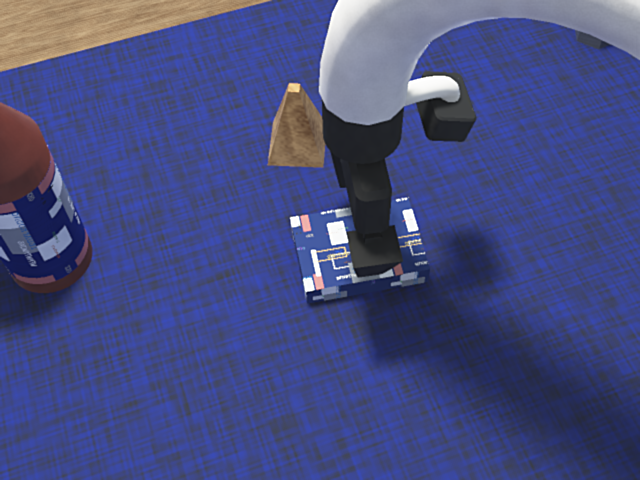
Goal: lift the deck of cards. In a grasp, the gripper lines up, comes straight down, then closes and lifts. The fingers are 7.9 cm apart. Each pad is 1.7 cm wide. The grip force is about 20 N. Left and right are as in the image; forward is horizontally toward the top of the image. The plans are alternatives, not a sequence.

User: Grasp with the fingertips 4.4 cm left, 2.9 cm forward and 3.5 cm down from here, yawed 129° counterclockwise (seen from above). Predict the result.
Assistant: It slips out as the fingers close.

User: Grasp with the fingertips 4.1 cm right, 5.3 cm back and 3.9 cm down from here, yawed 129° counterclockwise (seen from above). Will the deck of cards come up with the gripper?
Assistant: No

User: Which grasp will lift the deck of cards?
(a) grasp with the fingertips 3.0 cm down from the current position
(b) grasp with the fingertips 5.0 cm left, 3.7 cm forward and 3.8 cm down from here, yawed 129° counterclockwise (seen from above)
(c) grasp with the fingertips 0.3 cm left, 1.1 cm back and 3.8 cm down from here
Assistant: (a)

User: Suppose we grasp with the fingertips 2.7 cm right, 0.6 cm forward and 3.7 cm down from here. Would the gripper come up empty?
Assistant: No

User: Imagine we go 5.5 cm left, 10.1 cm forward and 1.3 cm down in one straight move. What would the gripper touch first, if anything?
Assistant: The wooden pyramid
